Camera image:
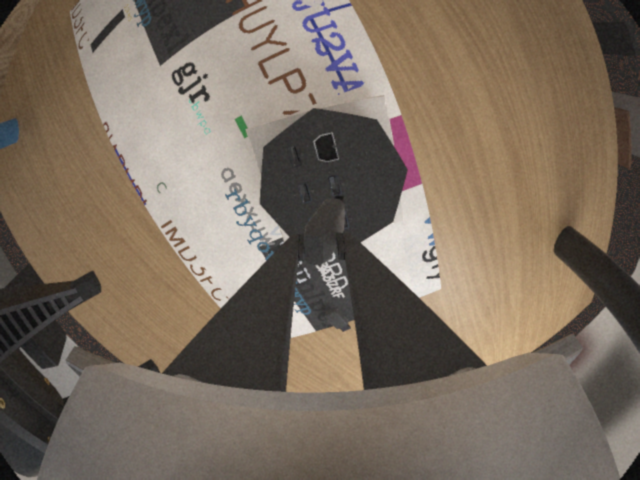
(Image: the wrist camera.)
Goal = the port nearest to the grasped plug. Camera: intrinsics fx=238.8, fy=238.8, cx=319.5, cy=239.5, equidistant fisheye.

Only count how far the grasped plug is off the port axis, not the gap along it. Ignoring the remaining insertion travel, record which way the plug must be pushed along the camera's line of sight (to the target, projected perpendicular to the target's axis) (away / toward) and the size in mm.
Toward, 2.1 mm
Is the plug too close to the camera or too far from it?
Too far
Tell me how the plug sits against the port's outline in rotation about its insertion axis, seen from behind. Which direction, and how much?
Clockwise, 13 degrees
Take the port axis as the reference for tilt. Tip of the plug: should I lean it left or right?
Left.
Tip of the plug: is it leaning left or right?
Right.
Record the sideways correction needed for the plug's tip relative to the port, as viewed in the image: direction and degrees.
Left, 19°
